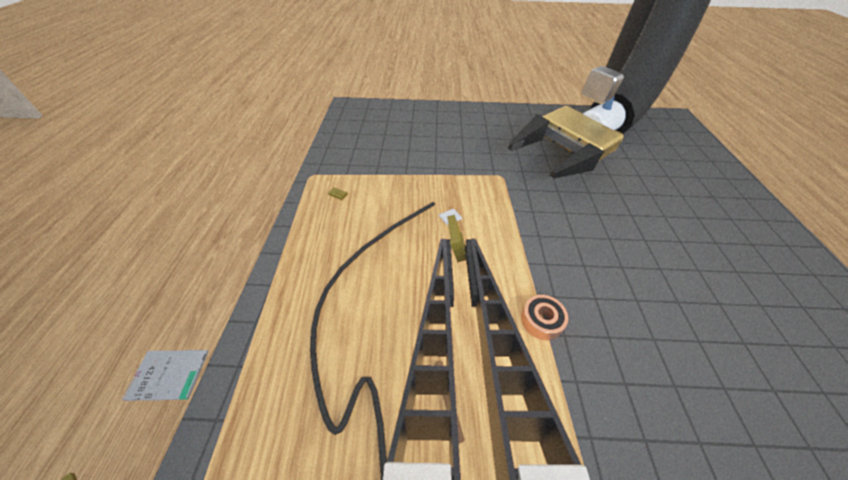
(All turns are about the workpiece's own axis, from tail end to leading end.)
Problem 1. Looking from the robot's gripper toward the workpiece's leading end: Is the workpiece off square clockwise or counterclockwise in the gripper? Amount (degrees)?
Counterclockwise, 17°
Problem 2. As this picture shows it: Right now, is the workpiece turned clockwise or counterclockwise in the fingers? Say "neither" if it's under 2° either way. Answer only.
Counterclockwise
